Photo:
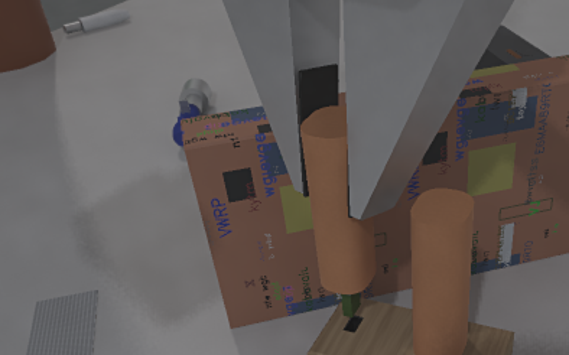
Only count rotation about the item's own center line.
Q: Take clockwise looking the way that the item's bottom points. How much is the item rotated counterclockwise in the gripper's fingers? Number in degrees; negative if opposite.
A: 24
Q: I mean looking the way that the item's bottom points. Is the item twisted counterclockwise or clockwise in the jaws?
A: counterclockwise
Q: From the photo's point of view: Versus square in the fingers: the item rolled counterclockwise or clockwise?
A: counterclockwise
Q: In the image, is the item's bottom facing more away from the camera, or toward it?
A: away
